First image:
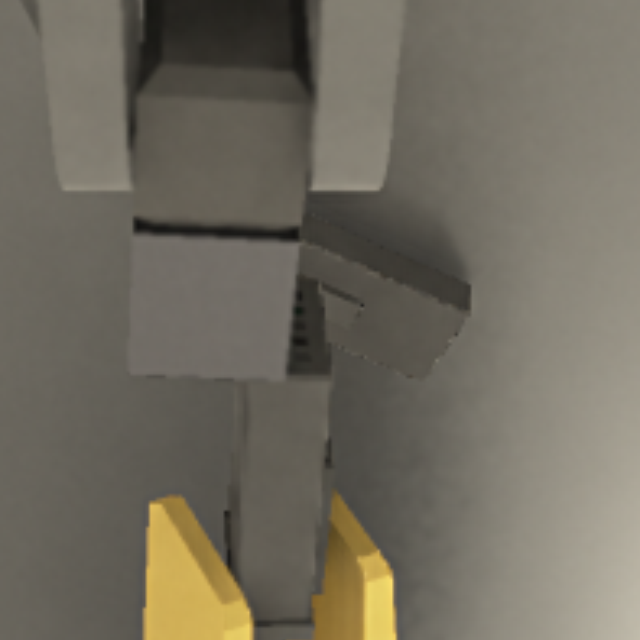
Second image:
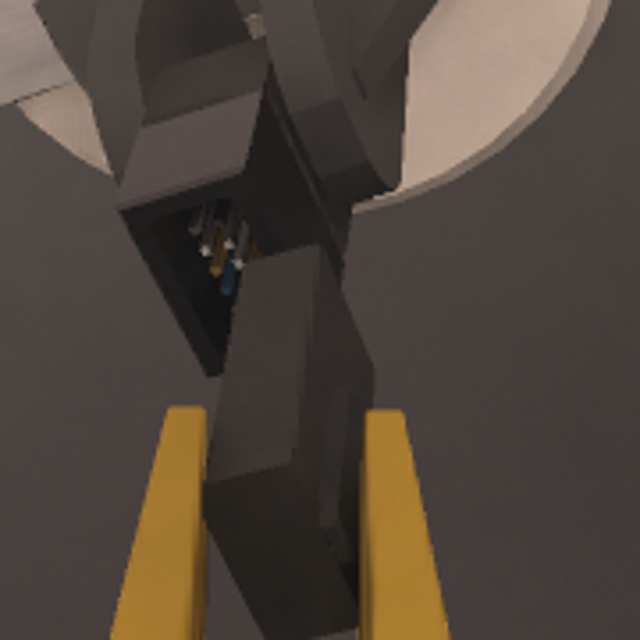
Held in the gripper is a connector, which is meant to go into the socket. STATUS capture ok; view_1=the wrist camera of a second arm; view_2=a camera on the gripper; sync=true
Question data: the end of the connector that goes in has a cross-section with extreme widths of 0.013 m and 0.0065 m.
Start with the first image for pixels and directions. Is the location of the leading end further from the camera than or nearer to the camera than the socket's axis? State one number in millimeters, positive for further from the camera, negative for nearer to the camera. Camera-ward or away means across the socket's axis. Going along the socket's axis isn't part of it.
3.8

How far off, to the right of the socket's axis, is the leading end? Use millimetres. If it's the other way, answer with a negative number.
6.0

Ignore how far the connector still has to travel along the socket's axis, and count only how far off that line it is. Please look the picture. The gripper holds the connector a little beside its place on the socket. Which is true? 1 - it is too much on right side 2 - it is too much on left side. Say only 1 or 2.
1

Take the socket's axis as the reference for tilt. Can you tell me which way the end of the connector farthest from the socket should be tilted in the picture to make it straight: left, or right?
Left

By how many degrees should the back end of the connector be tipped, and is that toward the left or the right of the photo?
2°, toward the left.

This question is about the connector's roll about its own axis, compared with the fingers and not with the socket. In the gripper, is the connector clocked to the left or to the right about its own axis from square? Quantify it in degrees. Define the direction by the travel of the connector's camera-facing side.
22° left

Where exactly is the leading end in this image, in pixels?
(285, 325)

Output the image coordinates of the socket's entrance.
(206, 308)

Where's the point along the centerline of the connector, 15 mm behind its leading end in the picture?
(275, 471)

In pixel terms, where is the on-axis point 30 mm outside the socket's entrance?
(187, 589)

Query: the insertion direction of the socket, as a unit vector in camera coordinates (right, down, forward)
[0.06, -0.73, -0.68]

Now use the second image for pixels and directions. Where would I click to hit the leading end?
(310, 319)

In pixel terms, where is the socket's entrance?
(225, 278)

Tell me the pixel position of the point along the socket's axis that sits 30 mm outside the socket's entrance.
(166, 530)

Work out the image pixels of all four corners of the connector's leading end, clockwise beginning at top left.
(240, 262), (321, 240), (378, 374), (300, 394)

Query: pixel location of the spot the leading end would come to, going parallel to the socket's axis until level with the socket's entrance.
(315, 291)

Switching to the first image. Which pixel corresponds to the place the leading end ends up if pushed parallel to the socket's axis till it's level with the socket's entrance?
(289, 285)

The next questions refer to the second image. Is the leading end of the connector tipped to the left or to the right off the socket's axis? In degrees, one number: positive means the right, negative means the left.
-1

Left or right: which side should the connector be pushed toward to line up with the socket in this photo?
left
